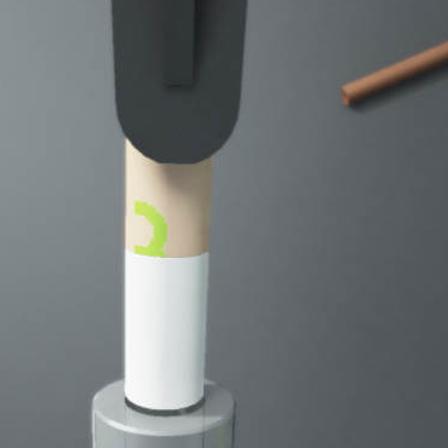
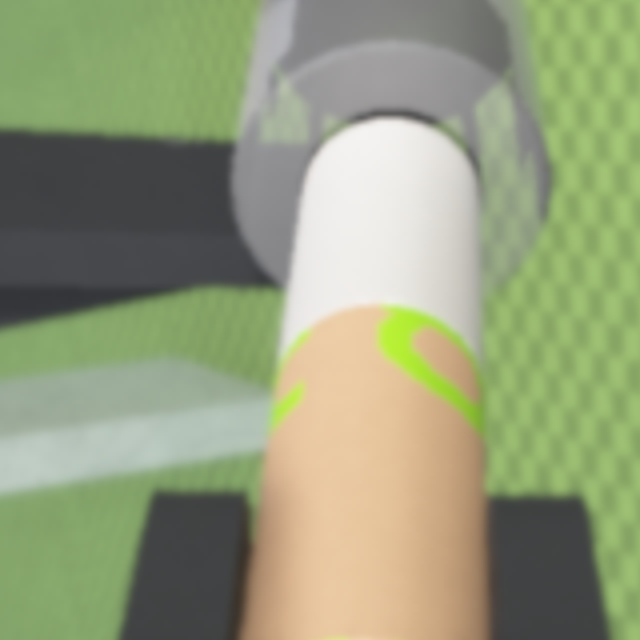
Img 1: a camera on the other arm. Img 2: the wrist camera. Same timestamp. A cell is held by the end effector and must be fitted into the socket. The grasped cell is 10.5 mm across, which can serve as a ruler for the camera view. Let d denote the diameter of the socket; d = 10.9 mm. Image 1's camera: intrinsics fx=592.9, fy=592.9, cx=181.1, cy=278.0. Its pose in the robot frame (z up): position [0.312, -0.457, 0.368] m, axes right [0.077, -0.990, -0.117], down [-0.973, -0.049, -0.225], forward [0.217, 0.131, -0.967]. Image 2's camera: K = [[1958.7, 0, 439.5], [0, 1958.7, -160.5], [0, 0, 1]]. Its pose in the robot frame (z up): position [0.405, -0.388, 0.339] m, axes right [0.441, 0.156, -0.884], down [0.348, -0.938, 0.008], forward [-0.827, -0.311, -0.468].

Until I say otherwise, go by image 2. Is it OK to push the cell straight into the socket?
Yes. It's lined up and straight, so guide it straight in.
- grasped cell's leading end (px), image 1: (164, 394)
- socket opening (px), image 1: (164, 398)
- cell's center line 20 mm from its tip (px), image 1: (167, 249)
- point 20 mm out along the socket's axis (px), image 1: (166, 253)
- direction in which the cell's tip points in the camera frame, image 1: [-0.03, 0.97, 0.24]
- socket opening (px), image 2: (392, 190)
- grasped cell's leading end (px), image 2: (391, 195)
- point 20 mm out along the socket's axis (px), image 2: (391, 382)
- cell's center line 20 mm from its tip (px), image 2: (380, 392)
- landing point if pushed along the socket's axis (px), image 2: (391, 189)
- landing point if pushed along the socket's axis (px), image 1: (164, 399)
